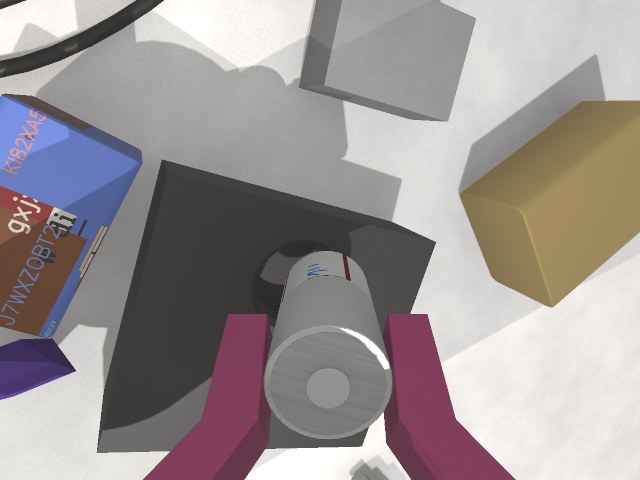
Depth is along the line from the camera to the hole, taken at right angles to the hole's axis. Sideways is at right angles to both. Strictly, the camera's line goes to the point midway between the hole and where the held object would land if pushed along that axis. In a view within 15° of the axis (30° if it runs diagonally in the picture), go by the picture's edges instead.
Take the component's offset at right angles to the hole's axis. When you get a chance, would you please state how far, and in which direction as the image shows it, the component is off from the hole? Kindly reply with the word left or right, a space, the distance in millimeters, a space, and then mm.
right 5.4 mm
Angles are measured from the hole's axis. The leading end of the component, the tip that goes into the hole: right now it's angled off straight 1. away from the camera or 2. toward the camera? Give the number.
1
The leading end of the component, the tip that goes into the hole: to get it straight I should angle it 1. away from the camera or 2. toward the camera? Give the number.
2
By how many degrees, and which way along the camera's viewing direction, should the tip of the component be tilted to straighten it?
17° toward the camera
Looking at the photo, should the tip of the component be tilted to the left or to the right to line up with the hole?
To the left.
